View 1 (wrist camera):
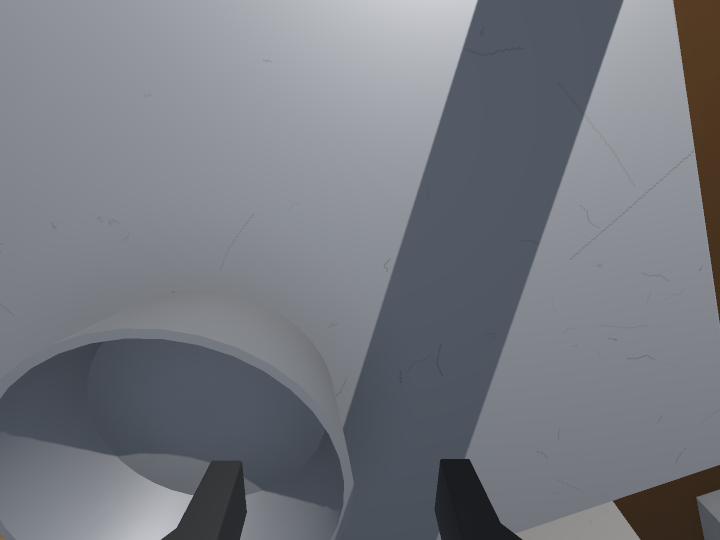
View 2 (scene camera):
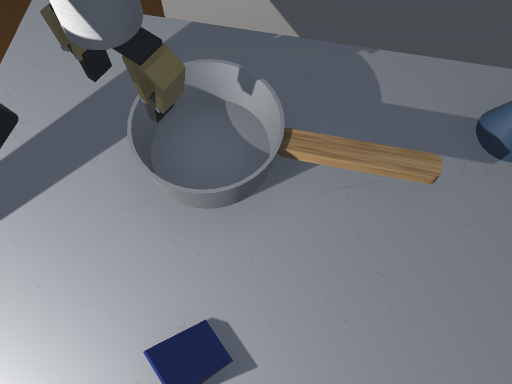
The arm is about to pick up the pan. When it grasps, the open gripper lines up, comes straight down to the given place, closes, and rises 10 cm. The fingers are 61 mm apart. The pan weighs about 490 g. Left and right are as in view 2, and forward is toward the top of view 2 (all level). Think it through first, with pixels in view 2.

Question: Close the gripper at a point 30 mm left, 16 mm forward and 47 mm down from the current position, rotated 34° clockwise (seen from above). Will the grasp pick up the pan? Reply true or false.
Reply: Open fingertips: (104, 82) and (118, 132)
Their height above the table: 21 mm
Way in: a finger hits the pan at (128, 124).
Answer: false
